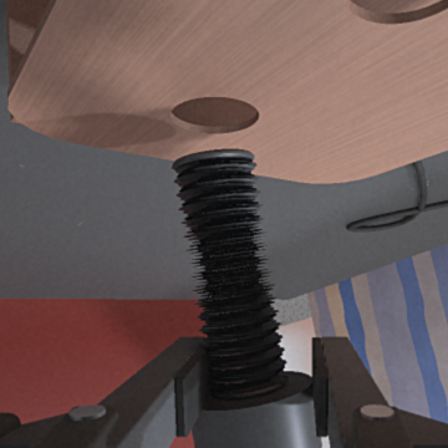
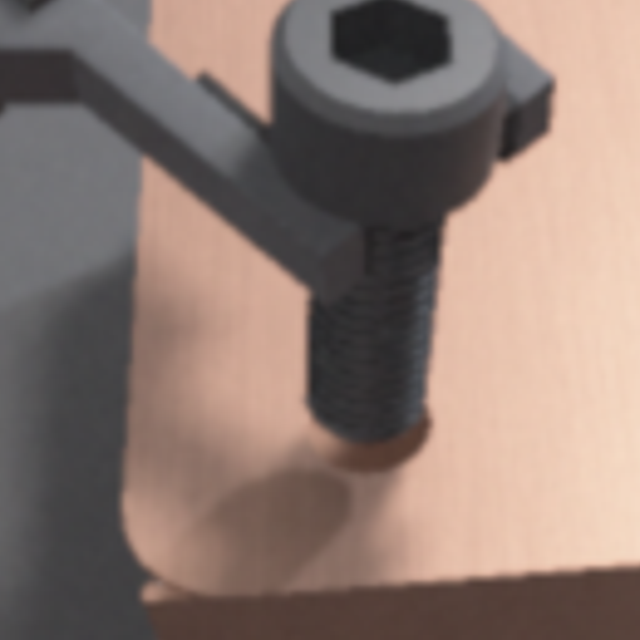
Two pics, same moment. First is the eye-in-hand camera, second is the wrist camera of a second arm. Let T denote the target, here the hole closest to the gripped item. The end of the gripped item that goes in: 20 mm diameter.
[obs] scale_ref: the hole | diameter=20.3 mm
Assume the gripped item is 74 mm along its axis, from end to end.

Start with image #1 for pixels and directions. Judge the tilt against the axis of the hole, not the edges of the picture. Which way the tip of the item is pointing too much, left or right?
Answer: It points too much to the left.
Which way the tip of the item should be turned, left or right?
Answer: It should be turned to the right.
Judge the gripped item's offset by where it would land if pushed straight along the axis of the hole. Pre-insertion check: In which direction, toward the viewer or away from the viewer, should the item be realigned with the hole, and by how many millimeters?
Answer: Toward the viewer, 2 mm
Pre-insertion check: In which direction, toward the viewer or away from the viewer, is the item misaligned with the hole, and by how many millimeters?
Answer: Away from the viewer, 2 mm
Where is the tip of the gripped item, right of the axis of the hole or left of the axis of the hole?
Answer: left
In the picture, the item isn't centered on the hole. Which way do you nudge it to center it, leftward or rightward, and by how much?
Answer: Rightward, 1 mm
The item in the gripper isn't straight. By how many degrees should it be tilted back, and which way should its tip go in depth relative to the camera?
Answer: 7°, tip away from the camera
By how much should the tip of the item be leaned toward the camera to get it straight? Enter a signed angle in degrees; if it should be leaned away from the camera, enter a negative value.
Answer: -7°
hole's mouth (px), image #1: [215, 116]
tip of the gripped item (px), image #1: [213, 158]
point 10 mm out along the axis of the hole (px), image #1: [218, 159]
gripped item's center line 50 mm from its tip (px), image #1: [246, 365]
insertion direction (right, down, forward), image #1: [-0.07, -1.00, 0.04]
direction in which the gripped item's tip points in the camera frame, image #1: [-0.14, -0.98, -0.09]
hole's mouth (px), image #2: [370, 425]
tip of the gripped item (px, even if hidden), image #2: [365, 398]
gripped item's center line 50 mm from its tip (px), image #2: [381, 173]
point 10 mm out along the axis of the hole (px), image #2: [364, 385]
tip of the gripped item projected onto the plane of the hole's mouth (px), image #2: [371, 435]
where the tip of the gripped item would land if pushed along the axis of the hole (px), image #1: [211, 120]
